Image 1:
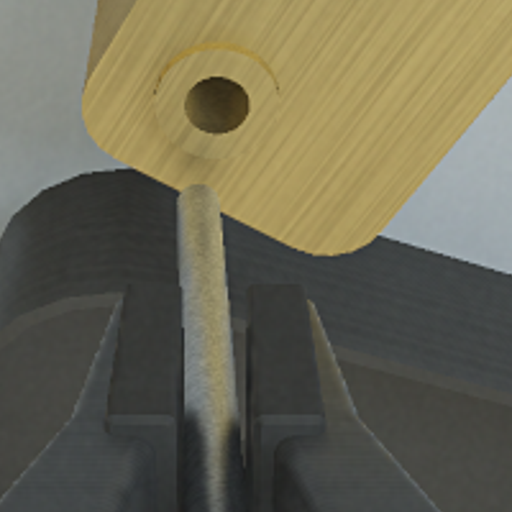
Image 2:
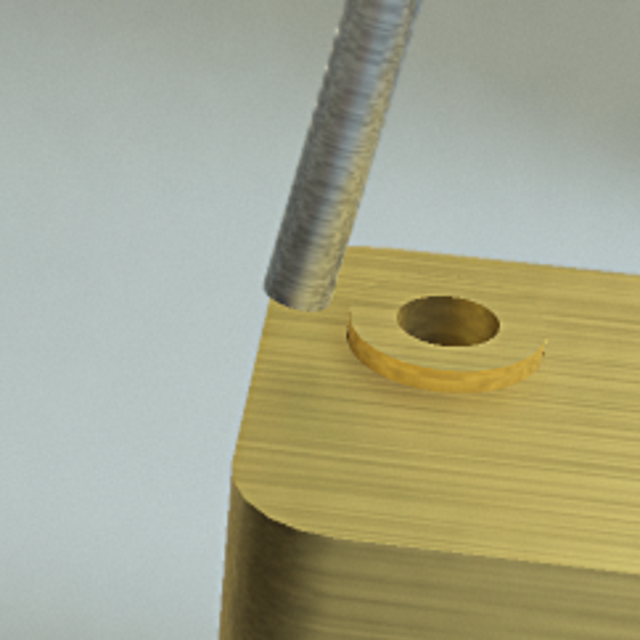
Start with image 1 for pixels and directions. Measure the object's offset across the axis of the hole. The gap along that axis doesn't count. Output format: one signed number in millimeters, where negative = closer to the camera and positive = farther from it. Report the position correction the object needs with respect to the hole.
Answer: -11
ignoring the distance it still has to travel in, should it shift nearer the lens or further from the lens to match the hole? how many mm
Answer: nearer the lens, 11 mm
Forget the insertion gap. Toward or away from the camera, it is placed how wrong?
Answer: Too far away from the camera
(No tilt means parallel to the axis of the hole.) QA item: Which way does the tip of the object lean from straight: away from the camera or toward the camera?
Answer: The tip leans 11° away from the camera.
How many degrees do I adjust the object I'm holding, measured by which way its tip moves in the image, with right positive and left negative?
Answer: 2°
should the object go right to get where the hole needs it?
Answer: yes
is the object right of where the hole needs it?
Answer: no
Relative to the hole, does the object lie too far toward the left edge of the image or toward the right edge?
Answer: It lies too far toward the left edge.
